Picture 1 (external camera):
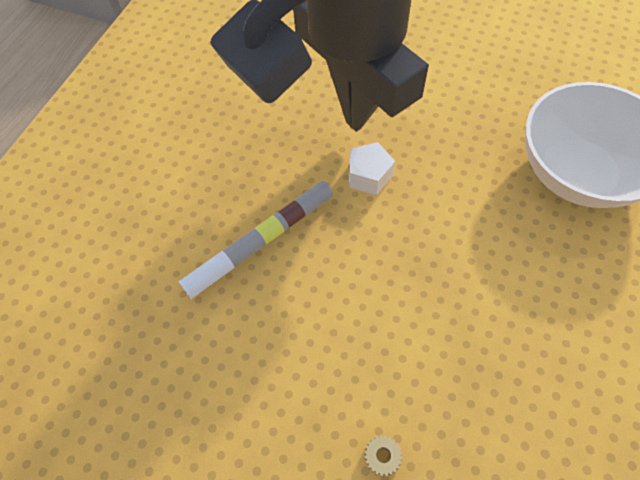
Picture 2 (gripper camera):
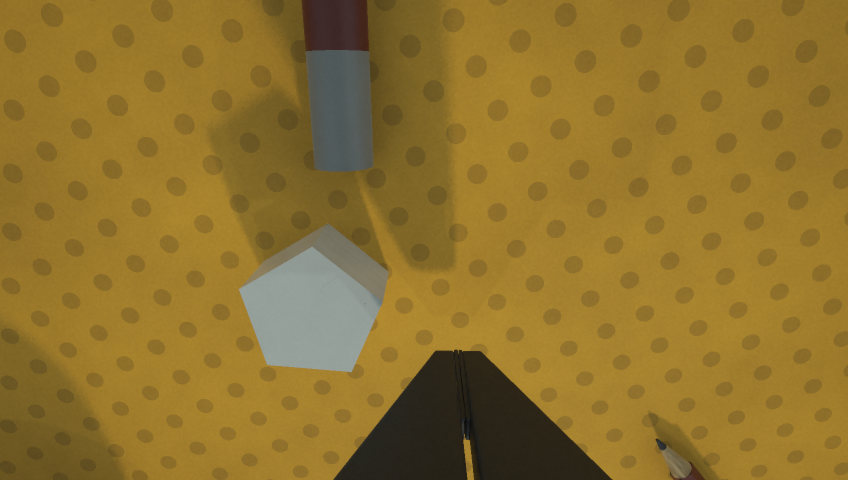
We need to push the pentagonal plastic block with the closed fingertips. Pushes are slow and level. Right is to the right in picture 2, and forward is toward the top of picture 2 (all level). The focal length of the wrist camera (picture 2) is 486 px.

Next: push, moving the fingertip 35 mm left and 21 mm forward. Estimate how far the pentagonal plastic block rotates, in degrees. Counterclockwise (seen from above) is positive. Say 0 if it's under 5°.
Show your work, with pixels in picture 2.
The push goes from [457, 358] to [335, 294].
In picture 2, it goes mostly left.
The center of mass is at [318, 299]. Projected to the push's height, it's at [316, 304].
The push's line passes above the center of mass.
Pushing left, above the center of mass, turns it counterclockwise.
Answer: 21

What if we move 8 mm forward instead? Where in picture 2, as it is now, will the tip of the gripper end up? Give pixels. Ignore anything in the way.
[458, 333]
